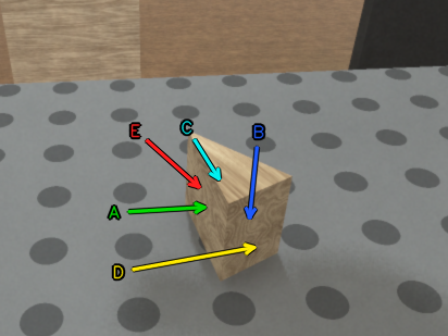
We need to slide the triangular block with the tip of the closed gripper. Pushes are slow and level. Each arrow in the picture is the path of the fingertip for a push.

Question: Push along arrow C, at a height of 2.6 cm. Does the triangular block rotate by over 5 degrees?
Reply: Yes
